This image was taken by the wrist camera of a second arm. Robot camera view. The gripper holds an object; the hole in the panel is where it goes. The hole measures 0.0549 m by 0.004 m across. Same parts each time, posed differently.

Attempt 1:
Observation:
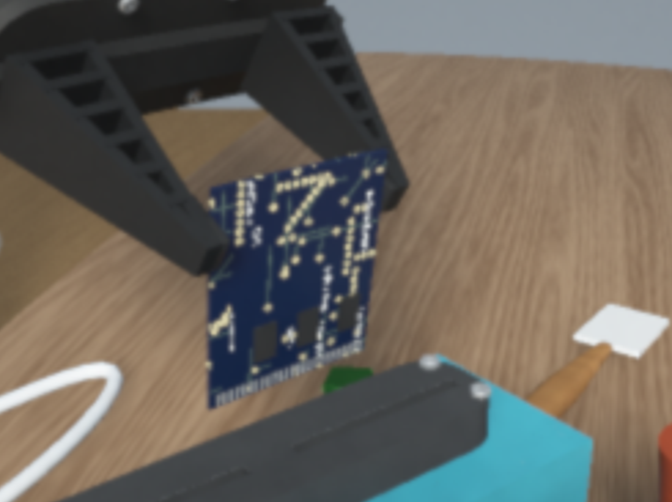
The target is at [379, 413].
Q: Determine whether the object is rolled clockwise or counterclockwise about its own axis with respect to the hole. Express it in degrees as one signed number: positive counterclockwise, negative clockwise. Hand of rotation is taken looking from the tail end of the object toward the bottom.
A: 5

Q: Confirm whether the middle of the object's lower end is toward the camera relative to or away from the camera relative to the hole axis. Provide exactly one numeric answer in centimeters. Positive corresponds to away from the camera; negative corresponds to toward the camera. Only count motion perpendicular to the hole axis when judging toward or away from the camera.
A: 0.57

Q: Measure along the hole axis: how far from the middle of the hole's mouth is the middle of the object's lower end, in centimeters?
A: 0.93 cm

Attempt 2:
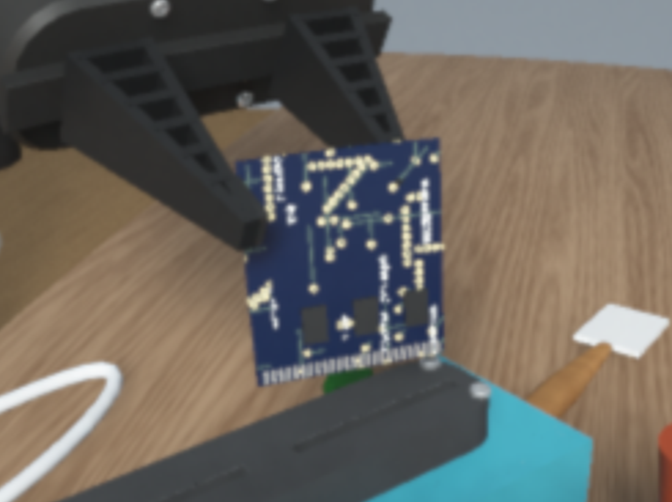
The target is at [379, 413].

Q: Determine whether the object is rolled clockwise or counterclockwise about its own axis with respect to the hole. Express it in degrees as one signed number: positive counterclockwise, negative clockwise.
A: -19

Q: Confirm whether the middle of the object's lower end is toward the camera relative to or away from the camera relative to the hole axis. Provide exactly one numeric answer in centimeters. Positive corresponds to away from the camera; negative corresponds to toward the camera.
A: 0.69

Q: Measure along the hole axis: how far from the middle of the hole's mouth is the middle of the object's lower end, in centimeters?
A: 1.02 cm

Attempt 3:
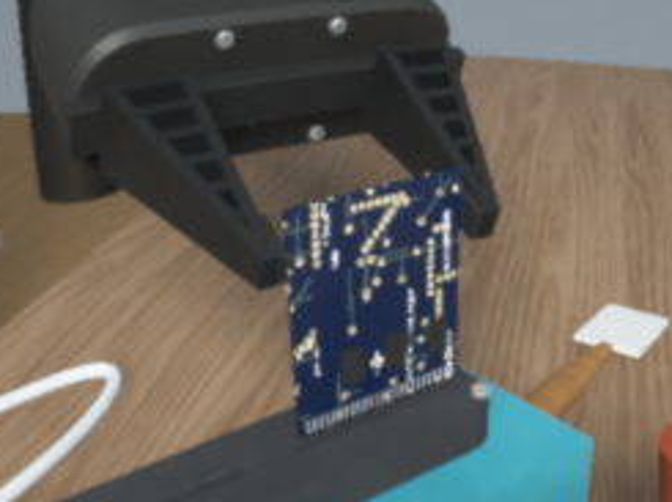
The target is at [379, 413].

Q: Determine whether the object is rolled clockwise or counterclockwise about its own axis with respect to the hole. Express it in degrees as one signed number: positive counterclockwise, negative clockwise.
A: 0

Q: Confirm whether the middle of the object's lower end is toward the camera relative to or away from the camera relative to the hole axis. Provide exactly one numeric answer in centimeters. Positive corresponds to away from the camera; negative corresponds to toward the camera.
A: 0.05

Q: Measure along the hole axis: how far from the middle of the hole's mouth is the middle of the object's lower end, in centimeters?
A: 0.28 cm

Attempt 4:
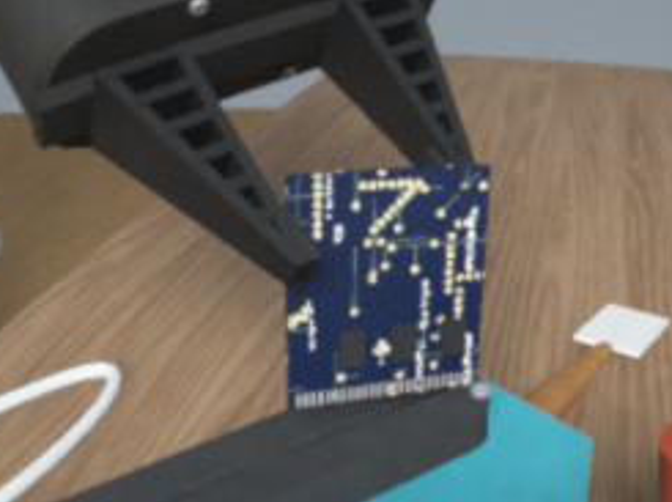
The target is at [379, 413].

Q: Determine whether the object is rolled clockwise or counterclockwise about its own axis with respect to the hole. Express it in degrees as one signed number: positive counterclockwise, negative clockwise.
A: -17

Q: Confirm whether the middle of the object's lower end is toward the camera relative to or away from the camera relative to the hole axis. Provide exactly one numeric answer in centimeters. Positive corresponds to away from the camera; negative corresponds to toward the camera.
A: -0.28

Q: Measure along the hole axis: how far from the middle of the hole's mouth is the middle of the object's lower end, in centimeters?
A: 0.72 cm

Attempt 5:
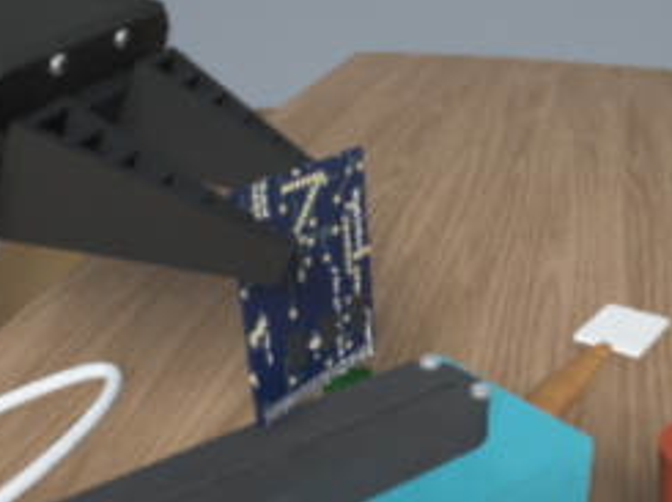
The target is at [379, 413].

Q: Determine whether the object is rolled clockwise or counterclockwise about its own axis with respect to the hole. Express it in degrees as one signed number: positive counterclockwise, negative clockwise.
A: 20

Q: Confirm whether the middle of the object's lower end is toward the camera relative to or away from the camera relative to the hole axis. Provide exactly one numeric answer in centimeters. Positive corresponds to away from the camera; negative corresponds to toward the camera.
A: 0.53

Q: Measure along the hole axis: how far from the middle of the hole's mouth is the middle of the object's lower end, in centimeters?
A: 0.61 cm

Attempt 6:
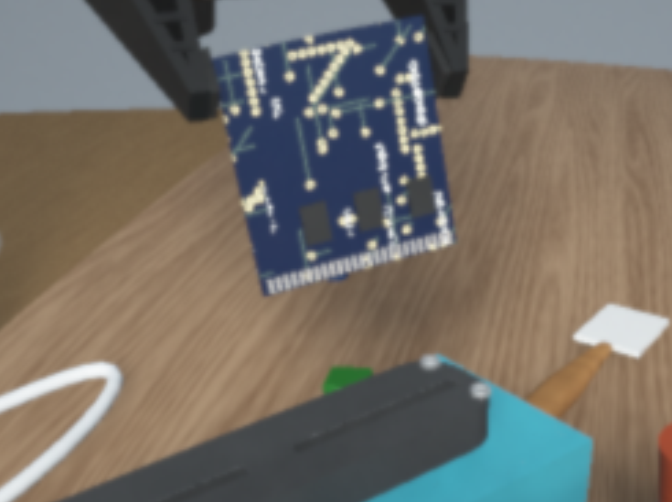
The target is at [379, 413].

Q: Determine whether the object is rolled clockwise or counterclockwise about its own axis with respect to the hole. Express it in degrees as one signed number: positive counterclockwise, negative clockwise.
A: -18

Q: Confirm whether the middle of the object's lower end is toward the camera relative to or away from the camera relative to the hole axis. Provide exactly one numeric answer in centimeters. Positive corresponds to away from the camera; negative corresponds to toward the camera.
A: 0.53

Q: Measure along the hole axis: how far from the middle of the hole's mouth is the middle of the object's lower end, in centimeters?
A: 3.97 cm

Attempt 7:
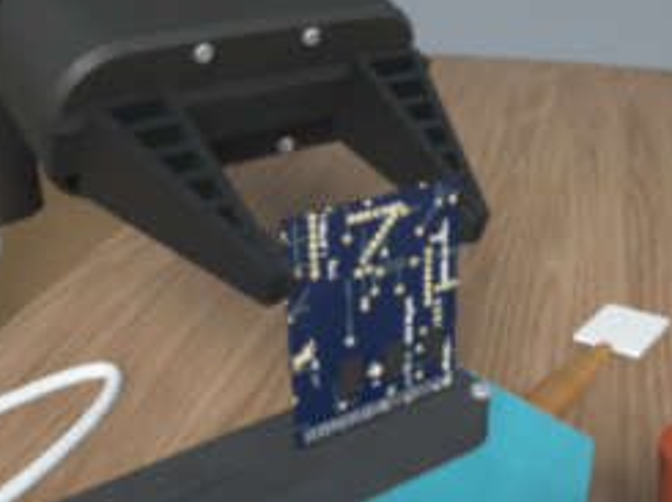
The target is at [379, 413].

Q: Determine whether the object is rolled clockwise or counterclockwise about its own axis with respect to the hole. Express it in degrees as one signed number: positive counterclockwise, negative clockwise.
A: 0

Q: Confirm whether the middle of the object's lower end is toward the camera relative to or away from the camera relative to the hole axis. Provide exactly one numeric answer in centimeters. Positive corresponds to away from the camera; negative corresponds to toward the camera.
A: 0.00

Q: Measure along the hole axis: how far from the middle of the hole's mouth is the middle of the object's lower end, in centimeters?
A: 0.03 cm

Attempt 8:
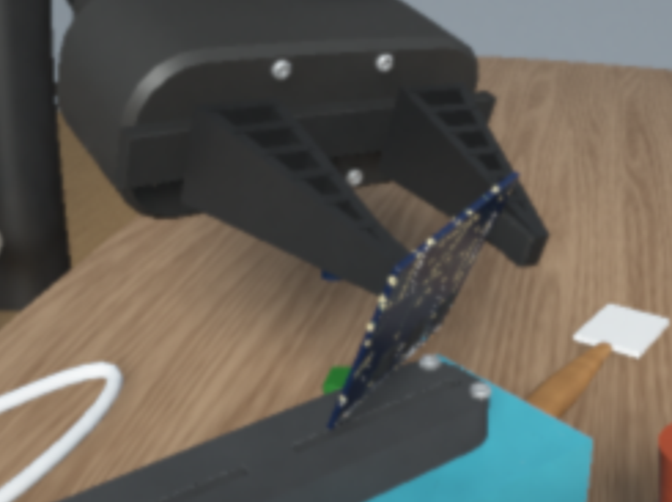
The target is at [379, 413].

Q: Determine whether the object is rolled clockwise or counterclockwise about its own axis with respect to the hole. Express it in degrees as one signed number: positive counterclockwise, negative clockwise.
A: 19

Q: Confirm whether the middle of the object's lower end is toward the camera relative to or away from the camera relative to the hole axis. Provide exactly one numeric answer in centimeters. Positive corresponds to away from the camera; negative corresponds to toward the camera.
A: 0.66

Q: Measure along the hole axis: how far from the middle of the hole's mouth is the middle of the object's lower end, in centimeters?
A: 0.84 cm
